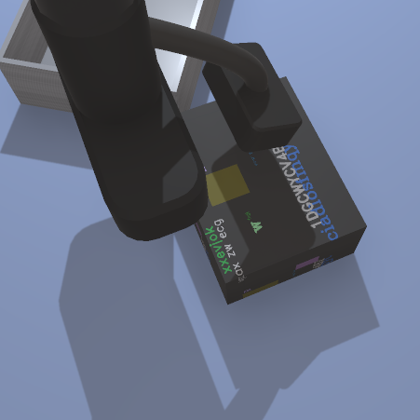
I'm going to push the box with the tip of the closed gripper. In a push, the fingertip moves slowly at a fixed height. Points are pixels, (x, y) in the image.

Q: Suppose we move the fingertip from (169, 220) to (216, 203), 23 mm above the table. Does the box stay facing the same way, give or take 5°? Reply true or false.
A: true
